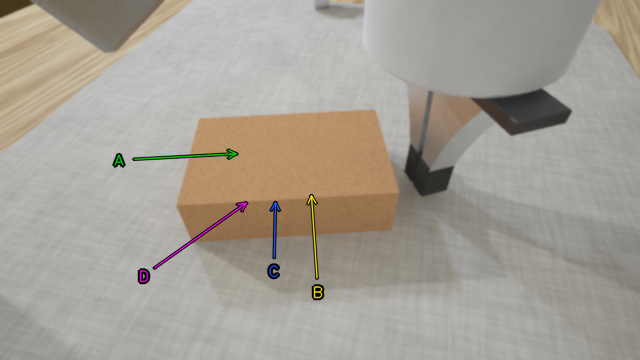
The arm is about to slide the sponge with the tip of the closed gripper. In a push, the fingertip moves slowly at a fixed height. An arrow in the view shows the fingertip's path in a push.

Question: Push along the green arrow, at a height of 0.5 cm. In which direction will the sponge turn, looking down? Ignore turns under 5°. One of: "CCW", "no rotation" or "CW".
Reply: CW
